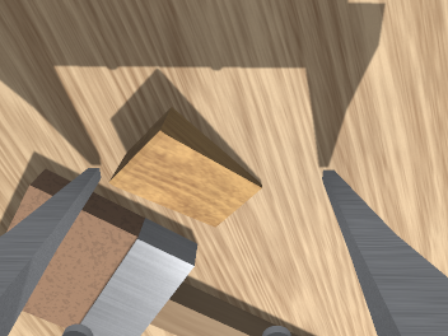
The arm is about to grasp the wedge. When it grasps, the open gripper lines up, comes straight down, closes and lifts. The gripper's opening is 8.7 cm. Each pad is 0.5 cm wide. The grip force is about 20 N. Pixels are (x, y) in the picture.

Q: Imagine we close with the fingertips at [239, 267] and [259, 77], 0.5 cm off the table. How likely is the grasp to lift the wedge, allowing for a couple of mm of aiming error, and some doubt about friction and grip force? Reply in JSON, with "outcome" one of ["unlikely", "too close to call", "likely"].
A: {"outcome": "unlikely"}
